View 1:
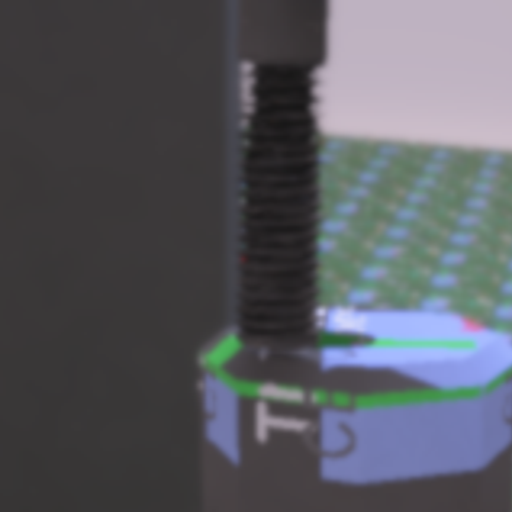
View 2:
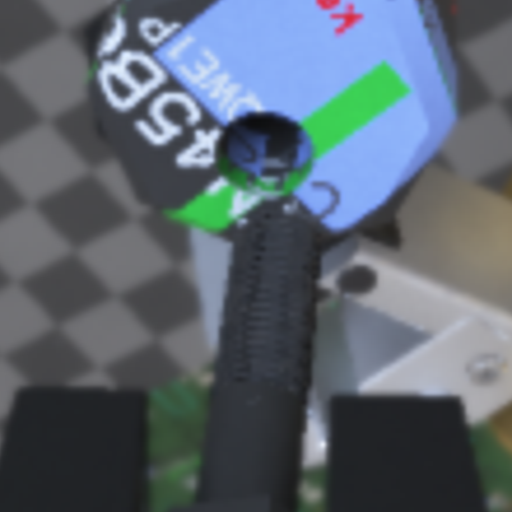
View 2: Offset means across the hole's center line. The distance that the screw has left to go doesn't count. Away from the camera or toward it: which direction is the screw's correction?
Toward the camera.

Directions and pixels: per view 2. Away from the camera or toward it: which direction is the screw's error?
Away from the camera.

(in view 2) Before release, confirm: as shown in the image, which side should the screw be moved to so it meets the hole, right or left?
Left
